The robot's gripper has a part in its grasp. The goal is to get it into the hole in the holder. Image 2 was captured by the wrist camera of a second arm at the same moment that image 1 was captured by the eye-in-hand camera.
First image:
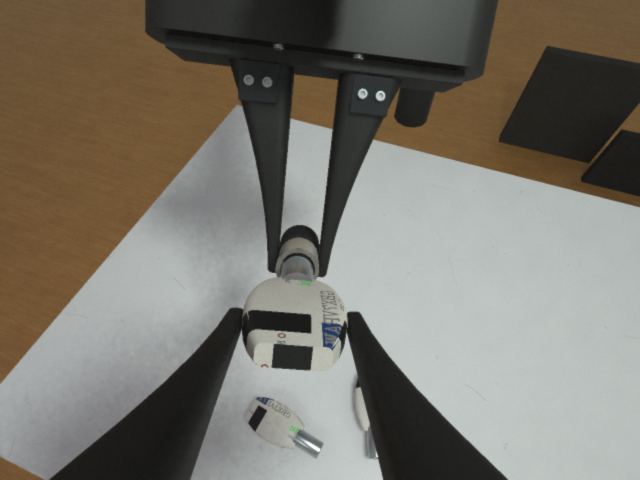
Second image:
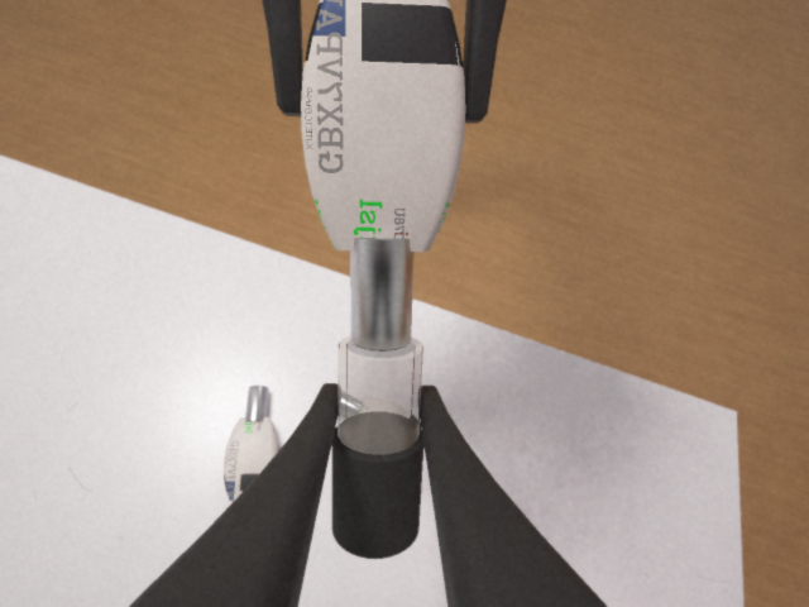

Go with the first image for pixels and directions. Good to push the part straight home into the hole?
Yes. It's lined up and straight, so push it straight in.
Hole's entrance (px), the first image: [297, 269]
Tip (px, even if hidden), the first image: [297, 270]
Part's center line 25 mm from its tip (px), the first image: [296, 289]
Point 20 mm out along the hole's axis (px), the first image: [296, 284]
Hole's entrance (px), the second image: [381, 345]
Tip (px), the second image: [381, 340]
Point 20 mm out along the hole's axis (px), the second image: [383, 265]
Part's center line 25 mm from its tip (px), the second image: [382, 239]
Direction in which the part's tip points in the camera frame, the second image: [-0.03, 0.97, 0.26]
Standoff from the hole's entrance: 1.1 mm
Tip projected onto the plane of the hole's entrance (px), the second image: [380, 345]
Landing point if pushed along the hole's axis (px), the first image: [297, 269]
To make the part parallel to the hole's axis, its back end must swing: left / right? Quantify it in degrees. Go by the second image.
0.9° right
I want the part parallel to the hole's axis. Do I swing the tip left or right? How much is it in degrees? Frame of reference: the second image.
0.9° left
